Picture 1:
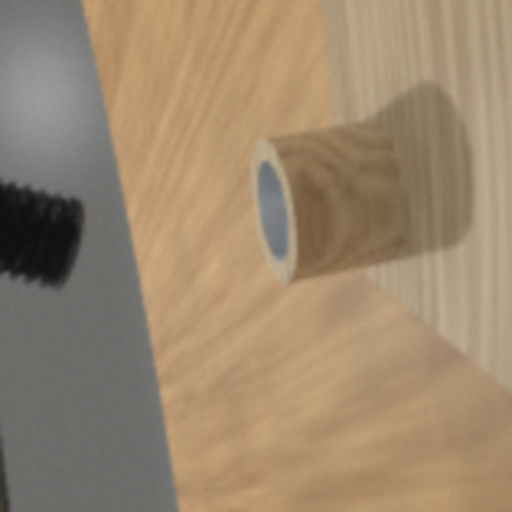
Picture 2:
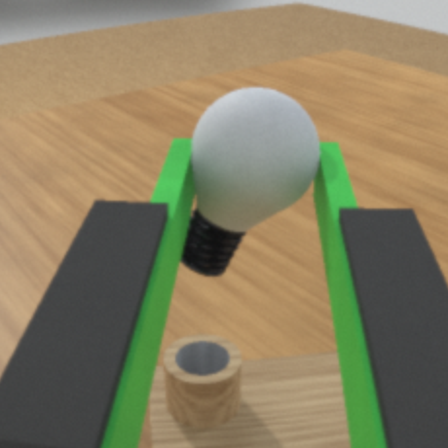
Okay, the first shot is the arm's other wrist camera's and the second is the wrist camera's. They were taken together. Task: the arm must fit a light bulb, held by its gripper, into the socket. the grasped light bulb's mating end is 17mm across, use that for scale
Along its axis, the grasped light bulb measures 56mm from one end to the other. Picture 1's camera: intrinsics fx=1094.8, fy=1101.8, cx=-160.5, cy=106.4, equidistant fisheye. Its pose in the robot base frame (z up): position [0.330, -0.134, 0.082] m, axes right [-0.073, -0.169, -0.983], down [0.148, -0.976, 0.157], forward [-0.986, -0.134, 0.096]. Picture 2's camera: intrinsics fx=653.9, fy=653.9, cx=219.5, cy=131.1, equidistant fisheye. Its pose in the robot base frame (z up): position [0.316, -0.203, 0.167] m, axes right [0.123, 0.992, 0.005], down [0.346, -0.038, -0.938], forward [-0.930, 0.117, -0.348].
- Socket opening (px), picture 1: (272, 211)
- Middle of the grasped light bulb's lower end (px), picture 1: (68, 245)
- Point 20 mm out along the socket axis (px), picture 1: (162, 231)
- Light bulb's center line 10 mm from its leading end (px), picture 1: (13, 231)
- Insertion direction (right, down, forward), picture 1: [0.98, -0.16, -0.10]
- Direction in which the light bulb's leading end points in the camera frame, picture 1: [0.97, 0.25, 0.00]
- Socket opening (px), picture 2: (202, 357)
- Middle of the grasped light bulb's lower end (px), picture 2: (199, 260)
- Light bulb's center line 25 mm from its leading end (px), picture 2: (235, 191)
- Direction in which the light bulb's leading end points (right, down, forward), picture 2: [-0.42, 0.86, 0.30]
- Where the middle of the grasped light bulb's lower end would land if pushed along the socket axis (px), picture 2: (200, 353)
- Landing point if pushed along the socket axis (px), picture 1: (269, 210)
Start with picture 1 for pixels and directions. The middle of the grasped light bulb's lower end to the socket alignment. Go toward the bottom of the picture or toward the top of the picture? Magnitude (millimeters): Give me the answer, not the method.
0.3 mm down
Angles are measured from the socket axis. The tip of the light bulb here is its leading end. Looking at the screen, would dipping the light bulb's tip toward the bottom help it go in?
No
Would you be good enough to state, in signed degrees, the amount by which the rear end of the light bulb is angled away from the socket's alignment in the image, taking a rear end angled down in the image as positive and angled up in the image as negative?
-22.5°
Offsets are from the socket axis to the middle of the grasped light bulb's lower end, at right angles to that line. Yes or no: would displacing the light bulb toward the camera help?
Yes
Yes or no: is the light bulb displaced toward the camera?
No
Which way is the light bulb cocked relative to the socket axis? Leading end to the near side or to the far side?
Far side
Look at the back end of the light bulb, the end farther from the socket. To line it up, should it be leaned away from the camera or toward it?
Away
